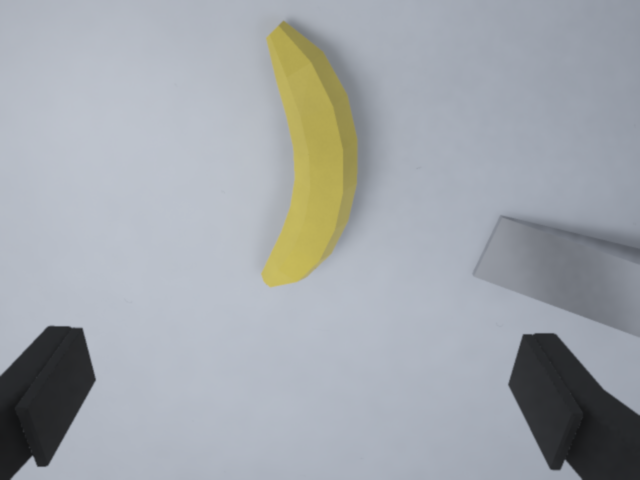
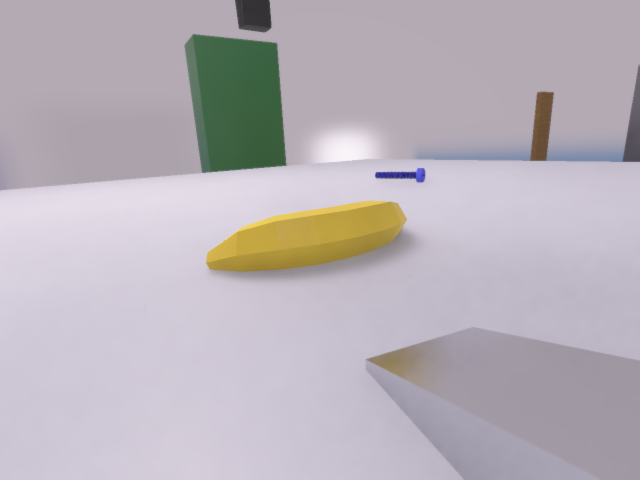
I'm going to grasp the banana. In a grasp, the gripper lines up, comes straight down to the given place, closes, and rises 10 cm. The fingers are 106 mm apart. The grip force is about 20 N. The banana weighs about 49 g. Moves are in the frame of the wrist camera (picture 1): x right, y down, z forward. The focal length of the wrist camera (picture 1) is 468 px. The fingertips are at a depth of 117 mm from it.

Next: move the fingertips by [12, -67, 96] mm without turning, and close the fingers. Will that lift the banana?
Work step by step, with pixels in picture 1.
Open fingertips: [222, 153] and [454, 159]
Their height above the table: 6 mm
Way in: clear.
The fingers overlap it by 18 mm from their tips.
Width at the pads: 28 mm
Once gripped, the pads press on it head-on.
Weight: about 49 g
Center of mass: [312, 179], 13 mm horizontally from the middle of where it's gripped
The pads can hold that.
Answer: Yes
